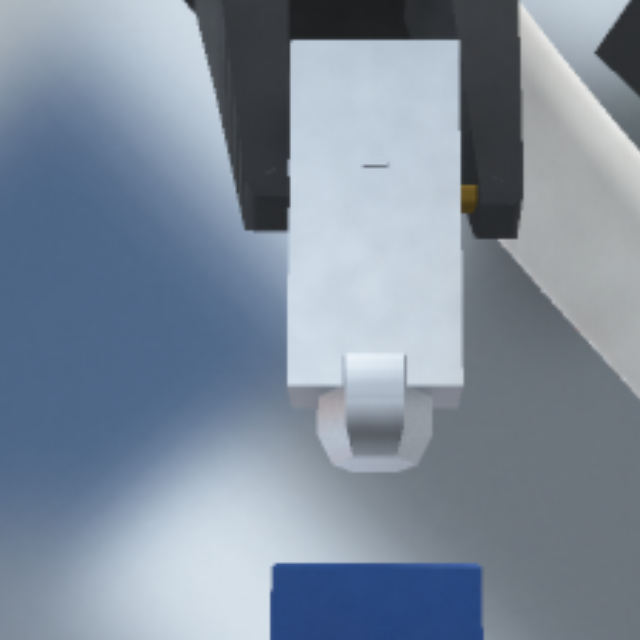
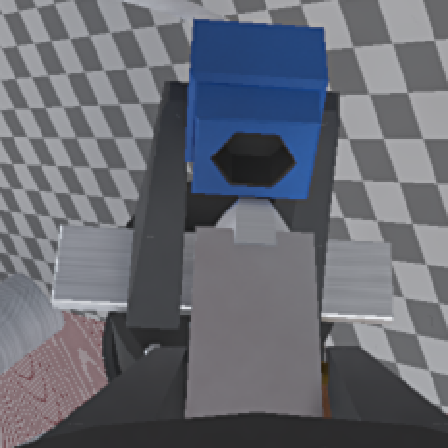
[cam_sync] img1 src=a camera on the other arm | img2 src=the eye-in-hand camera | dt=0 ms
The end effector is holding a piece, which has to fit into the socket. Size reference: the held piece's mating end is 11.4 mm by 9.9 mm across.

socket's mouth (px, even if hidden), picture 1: (376, 575)
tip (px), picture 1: (374, 464)
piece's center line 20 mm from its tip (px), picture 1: (374, 273)
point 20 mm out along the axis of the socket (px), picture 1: (376, 379)
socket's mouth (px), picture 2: (254, 161)
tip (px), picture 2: (252, 214)
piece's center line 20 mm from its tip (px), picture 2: (252, 320)
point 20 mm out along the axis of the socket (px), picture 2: (254, 257)
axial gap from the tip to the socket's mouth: 11.1 mm
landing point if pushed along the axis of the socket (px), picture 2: (252, 163)
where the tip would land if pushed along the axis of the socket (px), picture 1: (374, 575)
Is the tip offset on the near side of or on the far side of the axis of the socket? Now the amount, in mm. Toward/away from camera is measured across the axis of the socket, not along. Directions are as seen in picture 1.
0.6 mm to the near side
